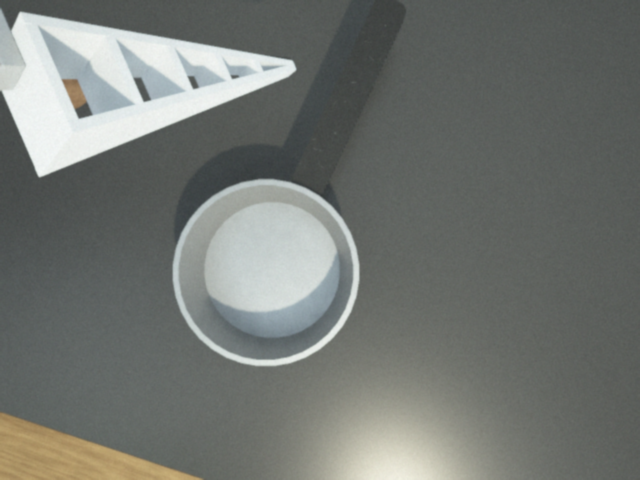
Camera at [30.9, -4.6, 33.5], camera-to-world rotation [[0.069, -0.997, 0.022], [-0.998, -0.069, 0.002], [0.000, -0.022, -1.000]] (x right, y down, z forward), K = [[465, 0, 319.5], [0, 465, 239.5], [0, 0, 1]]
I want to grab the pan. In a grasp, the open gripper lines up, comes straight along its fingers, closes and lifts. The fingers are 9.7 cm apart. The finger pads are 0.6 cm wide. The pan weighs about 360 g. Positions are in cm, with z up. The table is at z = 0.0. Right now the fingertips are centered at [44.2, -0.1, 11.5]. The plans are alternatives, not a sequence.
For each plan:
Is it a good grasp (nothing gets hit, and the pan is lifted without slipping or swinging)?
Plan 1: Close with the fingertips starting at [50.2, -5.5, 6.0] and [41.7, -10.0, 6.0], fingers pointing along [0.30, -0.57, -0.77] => No.
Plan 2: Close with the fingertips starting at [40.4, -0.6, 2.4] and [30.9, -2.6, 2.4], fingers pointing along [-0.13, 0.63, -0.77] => No.
